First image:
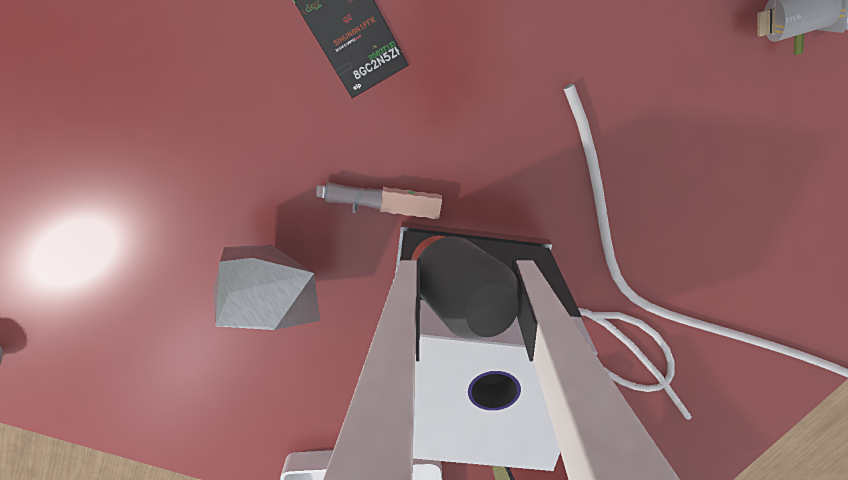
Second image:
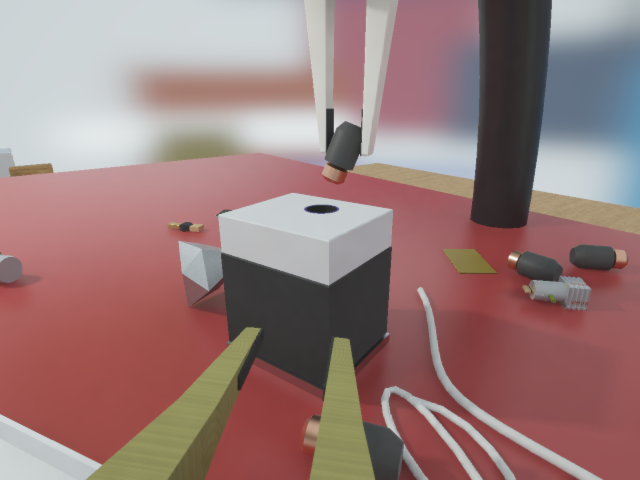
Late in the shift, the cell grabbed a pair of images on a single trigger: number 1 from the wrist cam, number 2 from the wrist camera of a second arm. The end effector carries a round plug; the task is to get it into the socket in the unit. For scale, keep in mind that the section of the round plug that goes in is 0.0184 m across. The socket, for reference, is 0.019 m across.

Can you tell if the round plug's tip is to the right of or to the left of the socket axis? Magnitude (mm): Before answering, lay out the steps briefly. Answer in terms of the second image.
Leading end at [331, 181], socket at [321, 208]
Gap along the axis ≈ 3.4 mm
Pushed straight in, it lands at [331, 185]
Its miss has a component of 9.9 px right
Scale that way ≈ 1.42 px/mm
Offset = 9.9 / 1.42 = 7.0 mm
Answer: Right, 7.0 mm

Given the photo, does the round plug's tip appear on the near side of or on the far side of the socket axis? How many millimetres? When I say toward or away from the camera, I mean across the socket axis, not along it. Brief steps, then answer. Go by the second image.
The second image: leading end at [331, 181], socket at [321, 208]
The first image: leading end at [433, 259], socket at [494, 391]
Let g be the gap along the axis, d the offset away from the second image's camera, and s the offset to the right in the second image
s ≈ 6.9 mm
In the second image it looks 21.5 mm out along the axis: 0.96 g + 0.26 d = 21.5
In the first image it looks -46.0 mm out along the axis: 0.7 g - 0.68 d - 0.2 s = -46.0
Solving: g = 3.6 mm, d = 69.3 mm
Answer: Far side, 69.3 mm

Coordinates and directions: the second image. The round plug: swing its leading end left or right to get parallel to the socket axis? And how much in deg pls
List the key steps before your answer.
Leading end at [331, 181]
30 mm back along its center line: [346, 144]
If it were straight, that would be at [331, 141]
The difference has a component of 14.8 px right
At about 1.33 px/mm, that's 14.8 / 1.33 = 11.1 mm
Its back end leans asin(11.1 / 30) = 22° that way, so its leading end points left
Answer: Right, 22°
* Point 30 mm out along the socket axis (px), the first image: [504, 452]
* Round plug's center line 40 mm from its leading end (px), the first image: [483, 302]
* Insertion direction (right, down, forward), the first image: [0.00, -0.46, 0.89]
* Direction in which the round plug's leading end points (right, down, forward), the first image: [-0.32, -0.26, 0.91]
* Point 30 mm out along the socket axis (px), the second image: [321, 160]
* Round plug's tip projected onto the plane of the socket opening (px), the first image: [433, 254]
